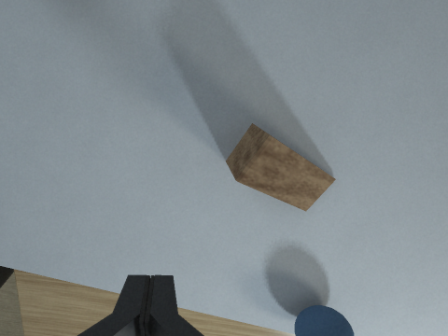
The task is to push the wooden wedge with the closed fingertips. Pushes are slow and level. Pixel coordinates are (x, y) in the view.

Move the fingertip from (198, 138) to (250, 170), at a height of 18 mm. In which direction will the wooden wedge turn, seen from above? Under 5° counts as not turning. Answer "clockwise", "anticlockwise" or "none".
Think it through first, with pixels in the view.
In the view, it goes mostly right.
The center of mass is at (274, 168). Projected to the push's height, it's at (278, 171).
The push's line passes below the center of mass.
Pushing right, below the center of mass, turns it counterclockwise.
Answer: anticlockwise
